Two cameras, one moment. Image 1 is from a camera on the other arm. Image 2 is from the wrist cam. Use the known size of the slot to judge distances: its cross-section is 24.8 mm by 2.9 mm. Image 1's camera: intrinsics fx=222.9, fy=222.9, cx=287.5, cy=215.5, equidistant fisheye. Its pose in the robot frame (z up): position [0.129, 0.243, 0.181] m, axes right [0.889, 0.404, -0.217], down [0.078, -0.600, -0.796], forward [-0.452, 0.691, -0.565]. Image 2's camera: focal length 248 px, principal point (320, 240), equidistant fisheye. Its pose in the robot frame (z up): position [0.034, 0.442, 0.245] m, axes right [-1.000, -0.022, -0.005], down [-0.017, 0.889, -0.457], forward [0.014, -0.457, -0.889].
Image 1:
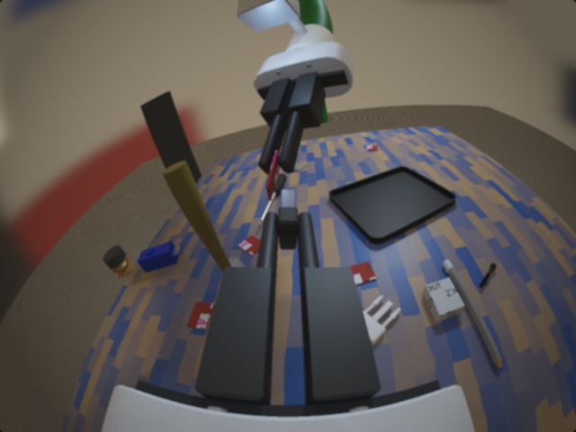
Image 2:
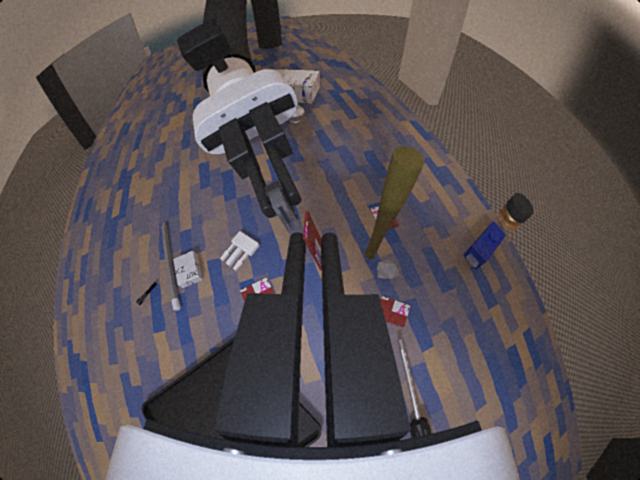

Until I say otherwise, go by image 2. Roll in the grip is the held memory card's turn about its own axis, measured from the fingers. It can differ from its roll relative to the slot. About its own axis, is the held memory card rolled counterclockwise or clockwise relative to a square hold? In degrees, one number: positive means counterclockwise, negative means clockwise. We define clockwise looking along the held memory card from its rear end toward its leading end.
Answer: 23
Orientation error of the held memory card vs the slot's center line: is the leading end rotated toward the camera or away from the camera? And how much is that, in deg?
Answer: away, 16°
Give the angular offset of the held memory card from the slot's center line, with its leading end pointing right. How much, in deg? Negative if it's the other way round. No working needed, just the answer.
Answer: 13
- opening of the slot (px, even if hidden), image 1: (287, 205)
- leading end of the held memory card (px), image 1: (268, 194)
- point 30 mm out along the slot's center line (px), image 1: (287, 175)
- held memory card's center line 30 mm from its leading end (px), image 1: (277, 161)
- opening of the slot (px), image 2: (287, 219)
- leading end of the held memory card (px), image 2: (313, 226)
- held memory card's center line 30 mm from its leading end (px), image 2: (313, 252)
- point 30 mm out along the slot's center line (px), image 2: (298, 249)
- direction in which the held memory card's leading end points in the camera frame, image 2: [-0.02, -0.54, 0.84]
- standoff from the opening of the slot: 14.1 mm
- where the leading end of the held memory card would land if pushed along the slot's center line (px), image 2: (307, 213)
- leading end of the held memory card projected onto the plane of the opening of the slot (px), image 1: (267, 209)
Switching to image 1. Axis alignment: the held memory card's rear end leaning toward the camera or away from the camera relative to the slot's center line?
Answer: toward
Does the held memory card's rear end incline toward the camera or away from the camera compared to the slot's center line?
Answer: toward
